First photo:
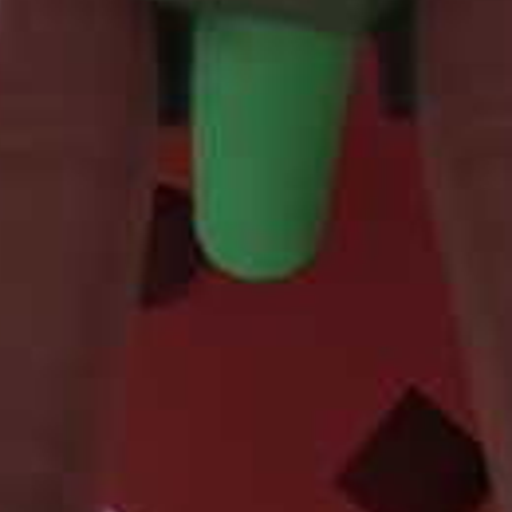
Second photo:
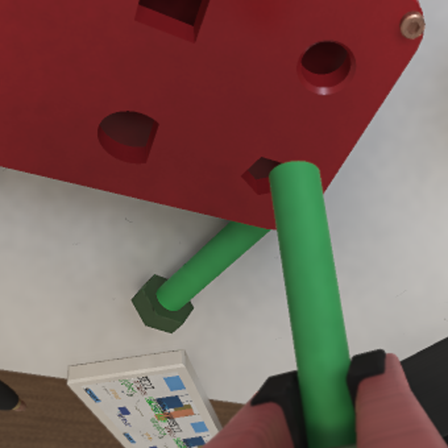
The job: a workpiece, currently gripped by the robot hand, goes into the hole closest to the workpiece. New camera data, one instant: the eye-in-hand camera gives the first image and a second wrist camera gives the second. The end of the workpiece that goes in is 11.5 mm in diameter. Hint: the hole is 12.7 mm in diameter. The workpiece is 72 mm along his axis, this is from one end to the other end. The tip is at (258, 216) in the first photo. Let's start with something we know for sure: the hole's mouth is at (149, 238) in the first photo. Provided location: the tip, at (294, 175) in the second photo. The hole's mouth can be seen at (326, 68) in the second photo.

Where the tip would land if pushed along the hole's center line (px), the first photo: (268, 232)
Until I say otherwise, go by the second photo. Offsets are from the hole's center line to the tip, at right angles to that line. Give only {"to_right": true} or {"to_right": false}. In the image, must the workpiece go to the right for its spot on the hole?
{"to_right": true}
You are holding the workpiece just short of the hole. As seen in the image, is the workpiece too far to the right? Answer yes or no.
No
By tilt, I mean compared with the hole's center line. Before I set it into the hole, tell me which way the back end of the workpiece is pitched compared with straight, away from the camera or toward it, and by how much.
Away from the camera by 16°
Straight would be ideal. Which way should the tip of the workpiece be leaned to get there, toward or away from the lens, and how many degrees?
Away from the lens, 16°
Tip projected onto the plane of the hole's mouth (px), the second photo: (278, 84)
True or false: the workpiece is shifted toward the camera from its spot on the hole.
False
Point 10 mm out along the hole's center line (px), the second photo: (333, 95)
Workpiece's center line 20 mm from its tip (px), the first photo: (265, 135)
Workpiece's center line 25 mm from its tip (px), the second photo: (310, 278)
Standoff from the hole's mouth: 31.3 mm
